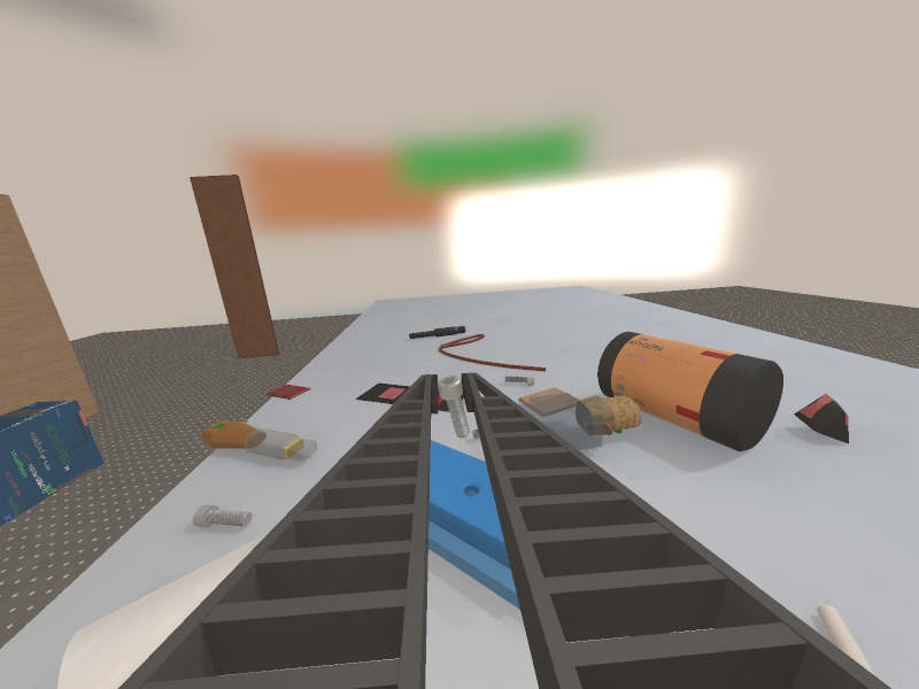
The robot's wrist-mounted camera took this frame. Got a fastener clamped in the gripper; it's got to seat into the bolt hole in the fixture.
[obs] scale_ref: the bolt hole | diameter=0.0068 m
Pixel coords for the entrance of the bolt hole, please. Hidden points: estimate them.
(470,489)
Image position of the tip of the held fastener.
(463,433)
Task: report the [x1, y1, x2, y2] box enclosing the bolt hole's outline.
[462, 483, 478, 495]
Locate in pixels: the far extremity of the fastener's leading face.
(463,429)
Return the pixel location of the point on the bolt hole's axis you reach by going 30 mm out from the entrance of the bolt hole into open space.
(467,427)
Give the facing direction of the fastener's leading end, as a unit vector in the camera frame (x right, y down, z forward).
[0.23, 0.90, 0.37]
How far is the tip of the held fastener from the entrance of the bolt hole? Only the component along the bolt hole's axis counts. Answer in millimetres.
26.8 mm
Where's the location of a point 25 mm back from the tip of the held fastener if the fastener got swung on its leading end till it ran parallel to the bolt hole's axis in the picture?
(459,377)
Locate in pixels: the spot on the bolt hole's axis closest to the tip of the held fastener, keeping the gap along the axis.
(467,434)
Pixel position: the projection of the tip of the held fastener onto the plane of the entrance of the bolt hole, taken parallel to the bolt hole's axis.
(467,488)
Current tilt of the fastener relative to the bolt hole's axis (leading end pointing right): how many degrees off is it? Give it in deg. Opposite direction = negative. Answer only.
10.1
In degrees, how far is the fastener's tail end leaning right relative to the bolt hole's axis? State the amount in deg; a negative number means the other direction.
-10.1
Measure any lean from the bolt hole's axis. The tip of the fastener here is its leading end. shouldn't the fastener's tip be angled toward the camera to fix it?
yes
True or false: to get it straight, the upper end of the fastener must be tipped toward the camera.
False
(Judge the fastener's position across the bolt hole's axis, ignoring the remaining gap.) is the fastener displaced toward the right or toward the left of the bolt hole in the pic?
toward the left
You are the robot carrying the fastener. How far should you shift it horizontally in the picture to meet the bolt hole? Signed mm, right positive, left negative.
+1.5 mm
